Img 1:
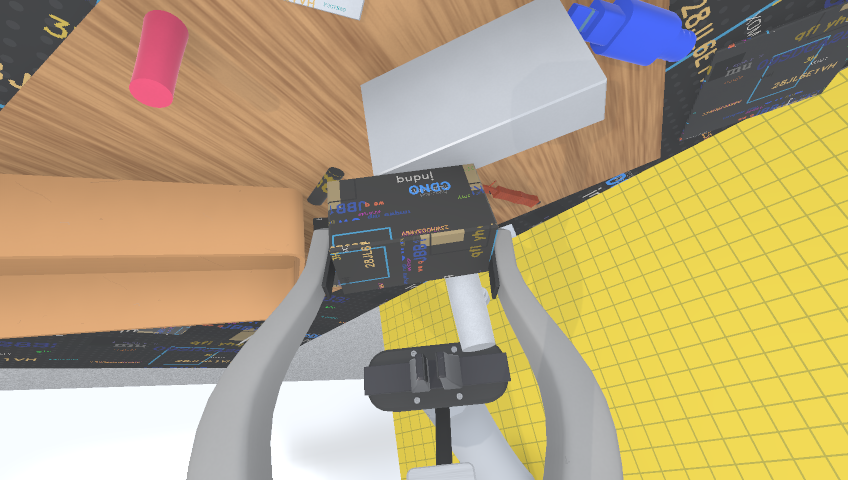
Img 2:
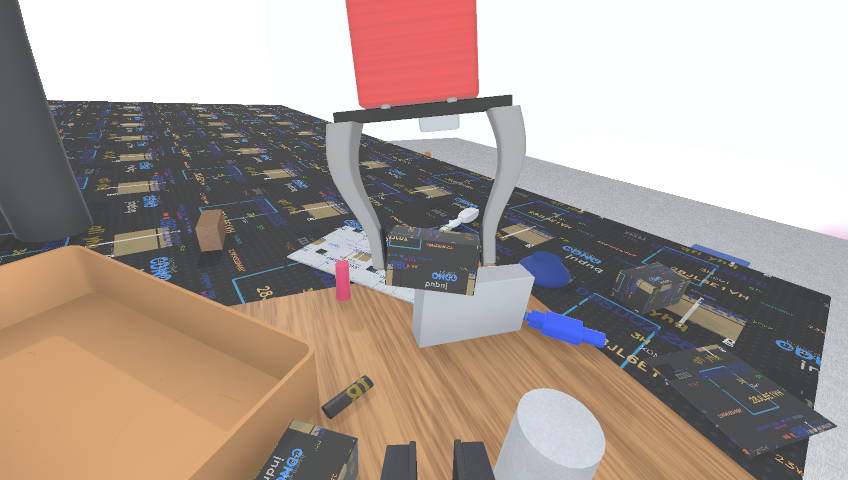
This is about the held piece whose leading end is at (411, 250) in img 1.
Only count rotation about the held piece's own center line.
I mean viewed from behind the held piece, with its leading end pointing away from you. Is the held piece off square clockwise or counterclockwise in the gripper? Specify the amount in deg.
Counterclockwise, 10°
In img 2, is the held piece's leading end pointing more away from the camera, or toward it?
Toward
